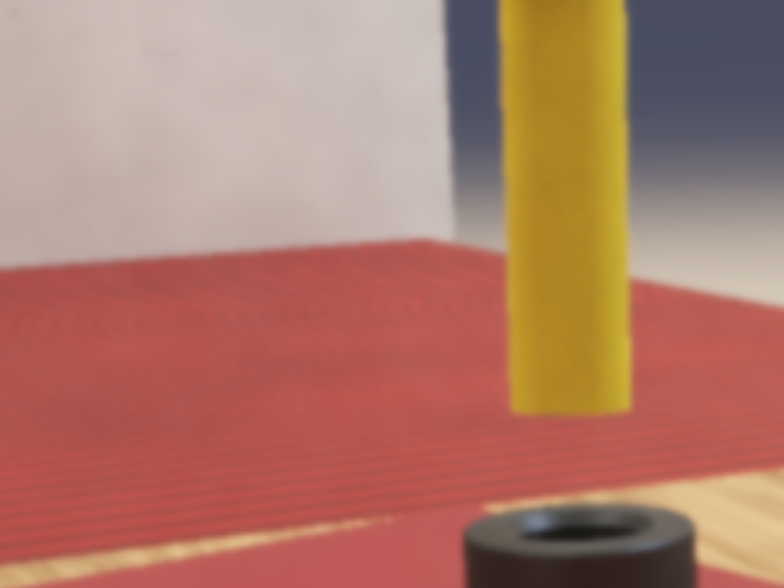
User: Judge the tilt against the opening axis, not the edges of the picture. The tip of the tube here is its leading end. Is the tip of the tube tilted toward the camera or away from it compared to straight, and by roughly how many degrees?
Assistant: Toward the camera, 3°
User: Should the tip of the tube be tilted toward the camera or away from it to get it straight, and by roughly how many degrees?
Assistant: Away from the camera, 3°
